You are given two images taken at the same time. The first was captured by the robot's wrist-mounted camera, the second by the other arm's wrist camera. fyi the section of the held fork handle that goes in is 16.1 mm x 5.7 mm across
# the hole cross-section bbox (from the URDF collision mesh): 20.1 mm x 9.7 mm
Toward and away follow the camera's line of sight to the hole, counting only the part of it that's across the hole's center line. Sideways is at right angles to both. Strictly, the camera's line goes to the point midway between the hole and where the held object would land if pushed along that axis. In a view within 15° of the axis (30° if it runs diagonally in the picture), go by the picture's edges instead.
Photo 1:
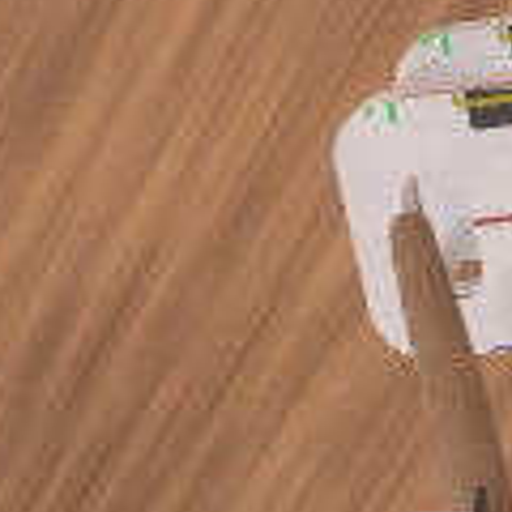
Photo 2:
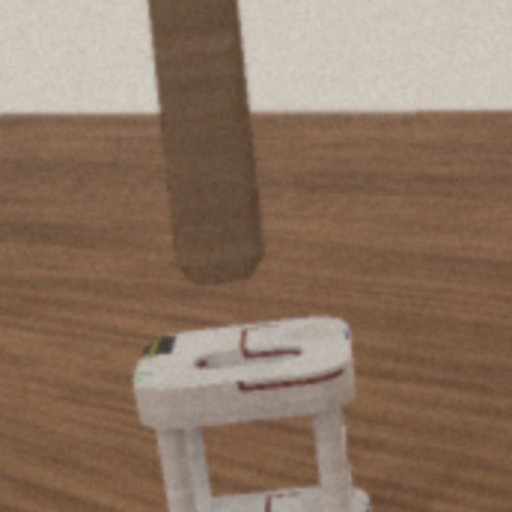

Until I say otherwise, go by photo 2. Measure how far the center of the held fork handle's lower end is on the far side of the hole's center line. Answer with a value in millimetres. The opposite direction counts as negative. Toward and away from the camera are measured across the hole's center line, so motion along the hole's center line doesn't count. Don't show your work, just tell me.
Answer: 0.3
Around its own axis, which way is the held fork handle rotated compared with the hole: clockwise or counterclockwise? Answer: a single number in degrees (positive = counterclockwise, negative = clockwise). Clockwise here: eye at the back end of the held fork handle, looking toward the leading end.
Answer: -2
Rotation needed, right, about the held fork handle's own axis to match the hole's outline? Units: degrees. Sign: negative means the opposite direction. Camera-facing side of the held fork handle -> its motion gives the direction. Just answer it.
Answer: 2
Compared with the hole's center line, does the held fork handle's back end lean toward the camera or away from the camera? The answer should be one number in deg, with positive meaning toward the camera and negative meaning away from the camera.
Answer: -19
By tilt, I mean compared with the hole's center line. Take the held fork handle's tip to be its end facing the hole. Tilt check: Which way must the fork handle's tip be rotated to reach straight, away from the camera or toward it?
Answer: The tip must be rotated 19° away from the camera.
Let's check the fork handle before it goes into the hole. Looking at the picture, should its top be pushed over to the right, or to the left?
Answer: Left
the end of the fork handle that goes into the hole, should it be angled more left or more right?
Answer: right
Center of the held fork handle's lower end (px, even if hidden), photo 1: [414, 259]
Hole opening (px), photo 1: [441, 236]
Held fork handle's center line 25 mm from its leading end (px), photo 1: [436, 335]
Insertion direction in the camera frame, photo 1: [0.14, -0.24, 0.96]
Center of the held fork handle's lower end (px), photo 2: [222, 282]
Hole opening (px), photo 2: [248, 356]
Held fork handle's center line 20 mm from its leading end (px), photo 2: [210, 170]
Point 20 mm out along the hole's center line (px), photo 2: [233, 248]
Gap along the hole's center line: 14.2 mm
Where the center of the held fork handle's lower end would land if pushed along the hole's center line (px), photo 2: [233, 358]
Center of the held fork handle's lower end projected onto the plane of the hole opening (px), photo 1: [438, 218]
